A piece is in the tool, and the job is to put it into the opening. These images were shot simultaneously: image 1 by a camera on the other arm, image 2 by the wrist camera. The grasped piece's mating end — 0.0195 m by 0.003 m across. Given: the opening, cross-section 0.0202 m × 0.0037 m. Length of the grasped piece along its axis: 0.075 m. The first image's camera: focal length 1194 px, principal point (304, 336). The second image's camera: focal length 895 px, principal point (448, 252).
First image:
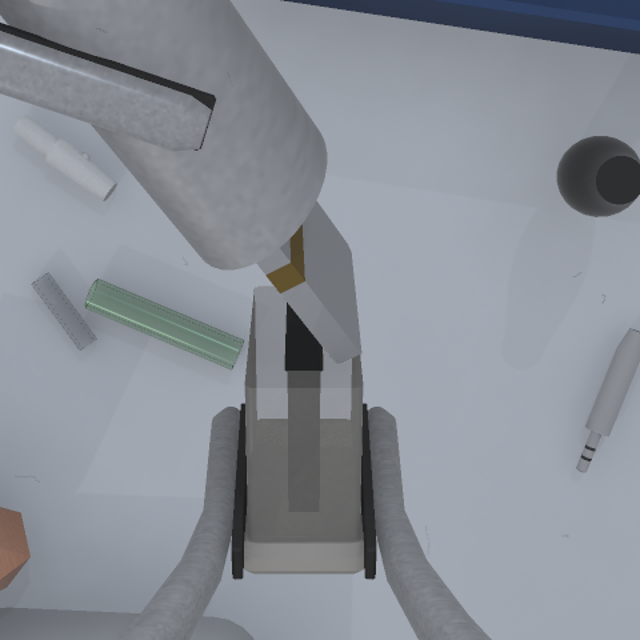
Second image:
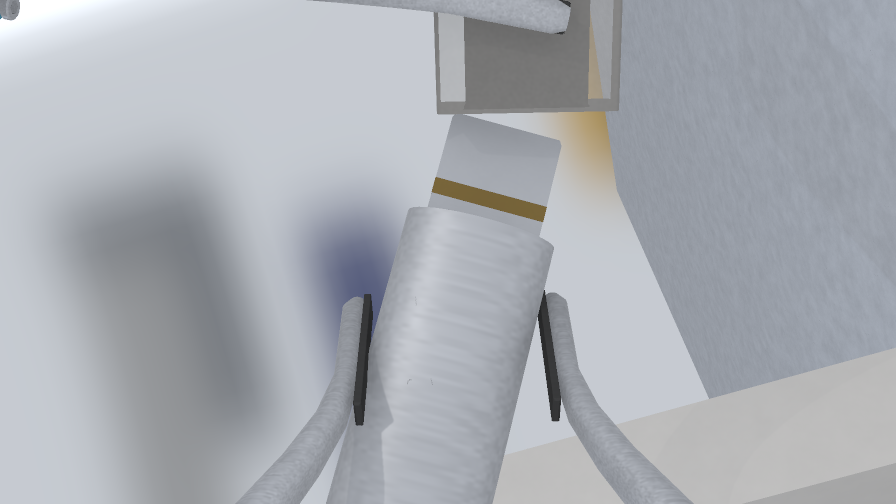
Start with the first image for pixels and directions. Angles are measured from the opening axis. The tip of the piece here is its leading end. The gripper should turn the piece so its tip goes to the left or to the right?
So the tip goes to the left.
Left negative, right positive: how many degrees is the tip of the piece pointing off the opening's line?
31°
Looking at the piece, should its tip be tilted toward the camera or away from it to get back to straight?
toward
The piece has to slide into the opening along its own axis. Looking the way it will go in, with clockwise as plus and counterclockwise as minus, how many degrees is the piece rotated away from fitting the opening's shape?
+3°
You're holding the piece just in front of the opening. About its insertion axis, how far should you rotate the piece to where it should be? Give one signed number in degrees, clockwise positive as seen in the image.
-3°
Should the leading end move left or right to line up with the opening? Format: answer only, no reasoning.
Left
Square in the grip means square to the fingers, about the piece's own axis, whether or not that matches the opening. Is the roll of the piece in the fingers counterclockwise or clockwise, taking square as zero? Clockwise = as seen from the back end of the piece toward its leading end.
Clockwise
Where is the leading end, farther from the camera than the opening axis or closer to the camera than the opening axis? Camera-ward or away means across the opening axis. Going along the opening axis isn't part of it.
Closer
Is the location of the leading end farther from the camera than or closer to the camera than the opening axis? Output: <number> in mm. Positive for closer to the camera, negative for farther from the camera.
3.0
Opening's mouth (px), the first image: (304, 332)
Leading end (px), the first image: (345, 305)
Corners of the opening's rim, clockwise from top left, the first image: (289, 299), (318, 299), (320, 369), (287, 369)
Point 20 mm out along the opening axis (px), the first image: (304, 169)
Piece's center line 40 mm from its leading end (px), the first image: (139, 31)
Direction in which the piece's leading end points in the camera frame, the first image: [0.51, 0.64, 0.57]
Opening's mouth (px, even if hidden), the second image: (526, 106)
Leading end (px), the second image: (507, 129)
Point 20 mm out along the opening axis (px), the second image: (526, 220)
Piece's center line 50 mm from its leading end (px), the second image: (433, 410)
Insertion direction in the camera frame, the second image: [-0.03, -0.95, -0.32]
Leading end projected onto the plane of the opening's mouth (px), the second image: (507, 101)
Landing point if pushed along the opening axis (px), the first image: (345, 343)
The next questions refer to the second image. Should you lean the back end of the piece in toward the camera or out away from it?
away
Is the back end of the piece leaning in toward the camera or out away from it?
toward
